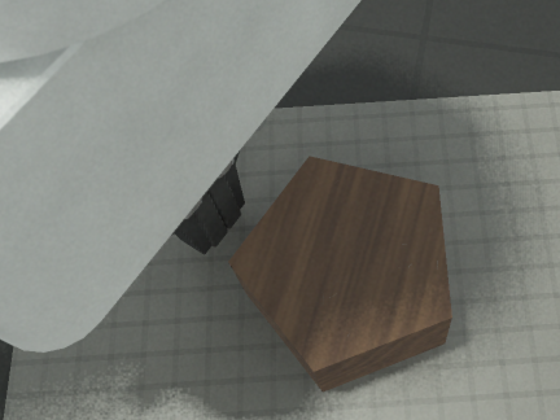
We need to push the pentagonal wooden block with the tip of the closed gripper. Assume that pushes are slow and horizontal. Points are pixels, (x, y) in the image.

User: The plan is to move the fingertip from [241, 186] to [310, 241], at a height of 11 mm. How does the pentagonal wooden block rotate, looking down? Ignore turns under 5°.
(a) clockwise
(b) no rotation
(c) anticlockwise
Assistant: b

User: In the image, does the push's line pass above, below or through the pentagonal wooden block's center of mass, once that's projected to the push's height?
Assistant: Through it

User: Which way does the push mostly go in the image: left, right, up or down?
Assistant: right
